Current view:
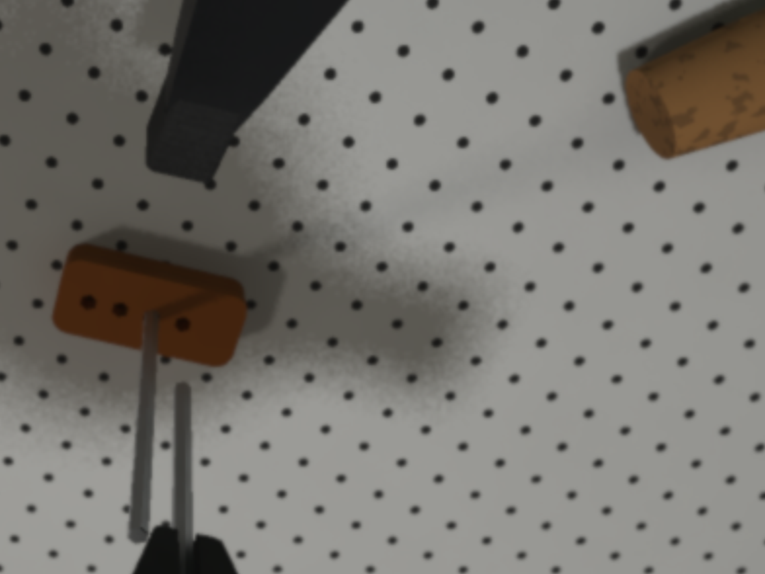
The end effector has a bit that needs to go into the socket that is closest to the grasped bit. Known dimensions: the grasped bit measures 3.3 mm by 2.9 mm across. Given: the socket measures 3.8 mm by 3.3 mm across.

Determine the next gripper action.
It's lined up and straight, so slide it straight in.
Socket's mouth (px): (182, 324)
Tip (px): (182, 388)
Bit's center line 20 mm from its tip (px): (182, 454)
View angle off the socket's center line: 29°
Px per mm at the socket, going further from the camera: 4.2
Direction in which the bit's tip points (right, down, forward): [0.00, -0.38, 0.93]
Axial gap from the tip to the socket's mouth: 24.1 mm
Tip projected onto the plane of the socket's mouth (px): (182, 324)
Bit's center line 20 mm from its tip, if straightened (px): (182, 454)
